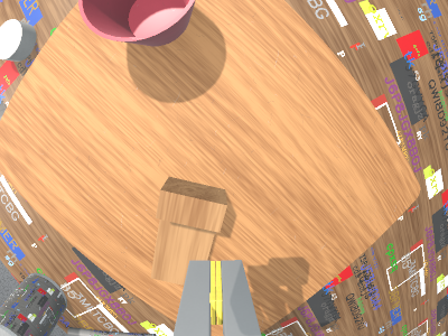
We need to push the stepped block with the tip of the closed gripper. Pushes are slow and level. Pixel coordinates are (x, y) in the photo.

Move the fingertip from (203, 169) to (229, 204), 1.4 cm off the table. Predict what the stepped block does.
It slides, and turns clockwise by about 20° (seen from above).
